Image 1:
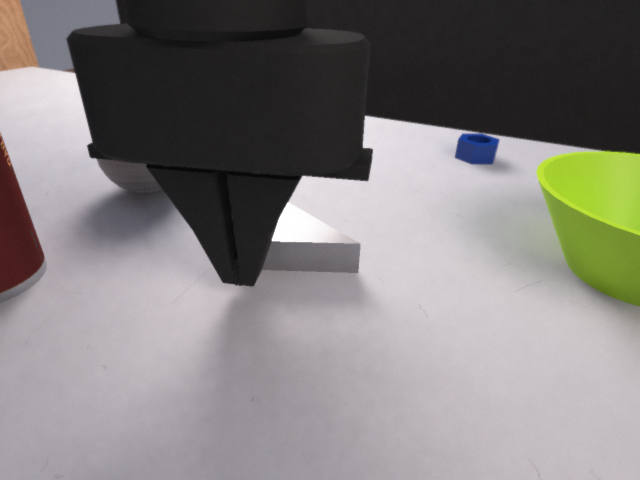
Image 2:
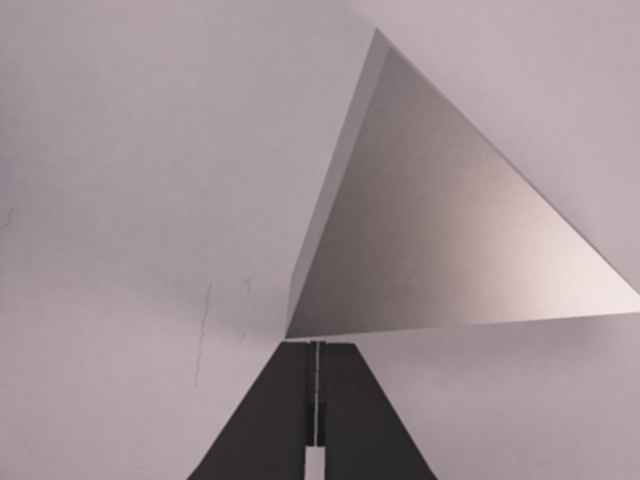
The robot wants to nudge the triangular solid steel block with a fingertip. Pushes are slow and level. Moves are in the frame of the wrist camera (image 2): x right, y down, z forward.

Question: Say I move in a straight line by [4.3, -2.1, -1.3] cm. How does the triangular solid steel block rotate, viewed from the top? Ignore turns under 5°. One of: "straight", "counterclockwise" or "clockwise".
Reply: counterclockwise
